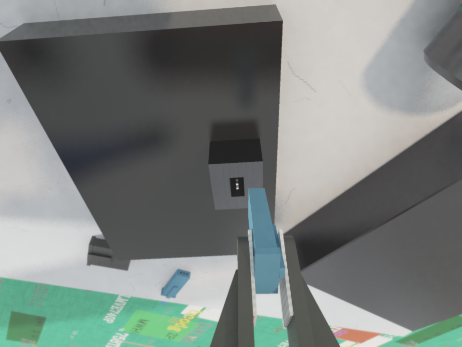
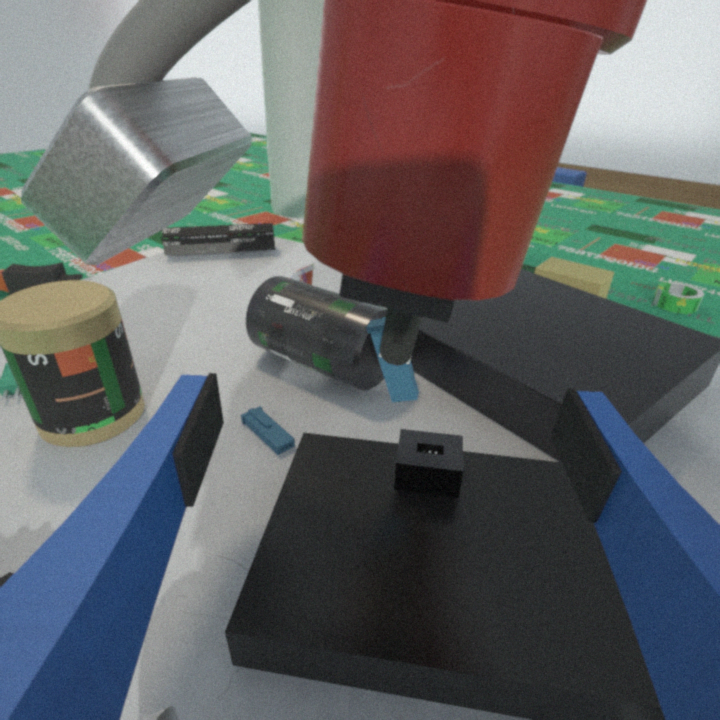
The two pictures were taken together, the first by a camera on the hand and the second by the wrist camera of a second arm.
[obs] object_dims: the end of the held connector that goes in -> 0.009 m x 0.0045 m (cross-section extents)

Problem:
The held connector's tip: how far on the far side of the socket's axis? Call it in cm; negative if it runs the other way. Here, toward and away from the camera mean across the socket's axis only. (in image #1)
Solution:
-1.0
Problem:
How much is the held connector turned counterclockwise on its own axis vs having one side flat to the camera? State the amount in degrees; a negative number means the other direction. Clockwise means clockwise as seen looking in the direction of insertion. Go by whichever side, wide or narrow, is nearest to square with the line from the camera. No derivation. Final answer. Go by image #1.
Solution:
-9
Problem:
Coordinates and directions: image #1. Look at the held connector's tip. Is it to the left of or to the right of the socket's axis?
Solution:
Right
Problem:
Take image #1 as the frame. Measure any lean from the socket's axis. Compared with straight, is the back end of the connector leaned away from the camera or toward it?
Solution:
Toward the camera
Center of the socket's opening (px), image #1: [237, 187]
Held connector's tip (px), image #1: [256, 201]
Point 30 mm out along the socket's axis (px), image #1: [239, 262]
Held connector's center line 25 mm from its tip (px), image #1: [264, 259]
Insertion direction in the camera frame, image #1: [-0.01, -0.67, 0.74]
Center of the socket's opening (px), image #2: [430, 448]
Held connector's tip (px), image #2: [405, 397]
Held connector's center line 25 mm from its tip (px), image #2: [387, 334]
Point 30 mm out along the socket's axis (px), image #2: [438, 377]
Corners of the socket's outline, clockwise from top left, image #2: [417, 442], [444, 445], [444, 455], [416, 451]
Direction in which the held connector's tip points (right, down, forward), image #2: [0.28, 0.85, 0.46]
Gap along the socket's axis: 1.7 cm
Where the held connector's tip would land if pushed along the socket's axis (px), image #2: [402, 435]
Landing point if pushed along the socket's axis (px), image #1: [252, 164]
